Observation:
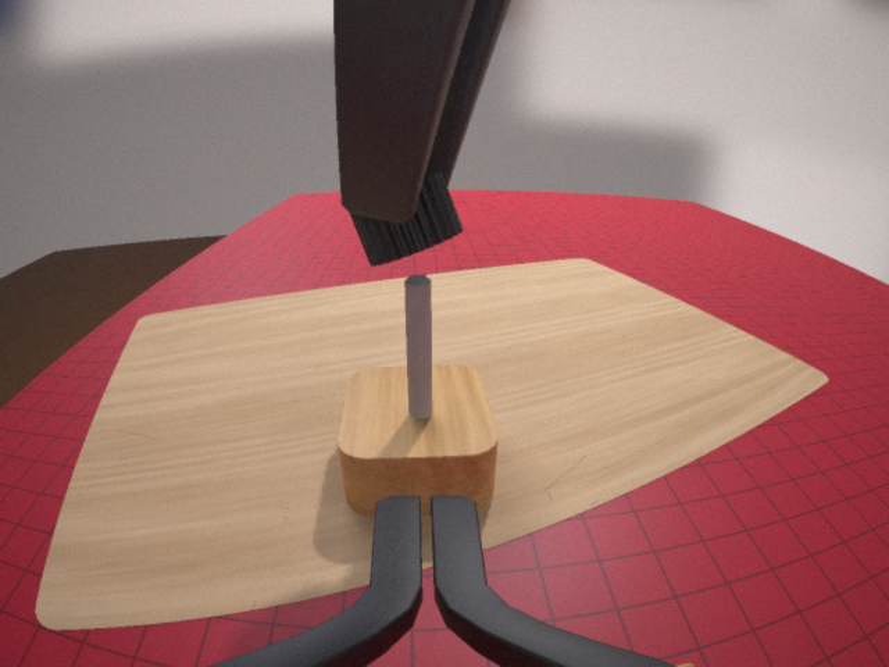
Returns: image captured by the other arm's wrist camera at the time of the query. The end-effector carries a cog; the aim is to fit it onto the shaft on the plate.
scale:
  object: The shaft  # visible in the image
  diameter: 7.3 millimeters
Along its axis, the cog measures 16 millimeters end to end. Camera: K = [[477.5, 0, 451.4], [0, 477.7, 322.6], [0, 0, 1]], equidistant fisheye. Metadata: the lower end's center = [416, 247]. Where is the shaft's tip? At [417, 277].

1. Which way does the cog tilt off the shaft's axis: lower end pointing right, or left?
Right
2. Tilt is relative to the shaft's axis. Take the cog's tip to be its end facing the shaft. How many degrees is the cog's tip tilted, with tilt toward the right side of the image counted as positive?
20.2°
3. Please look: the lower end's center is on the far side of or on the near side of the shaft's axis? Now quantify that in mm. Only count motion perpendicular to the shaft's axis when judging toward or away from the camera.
Far side, 0.1 mm
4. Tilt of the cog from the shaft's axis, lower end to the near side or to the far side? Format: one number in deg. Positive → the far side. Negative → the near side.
-7.7
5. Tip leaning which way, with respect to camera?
Toward the camera.
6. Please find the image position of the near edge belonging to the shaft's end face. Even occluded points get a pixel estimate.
[417, 279]
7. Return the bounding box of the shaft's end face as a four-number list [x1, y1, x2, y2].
[408, 274, 426, 279]
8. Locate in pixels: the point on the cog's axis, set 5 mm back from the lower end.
[409, 229]
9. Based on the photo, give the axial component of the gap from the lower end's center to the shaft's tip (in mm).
8.2 mm
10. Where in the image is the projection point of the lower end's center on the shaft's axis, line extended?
[417, 247]
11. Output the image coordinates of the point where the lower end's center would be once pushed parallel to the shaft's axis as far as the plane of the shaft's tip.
[416, 276]
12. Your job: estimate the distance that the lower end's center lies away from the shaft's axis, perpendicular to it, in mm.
0.3 mm
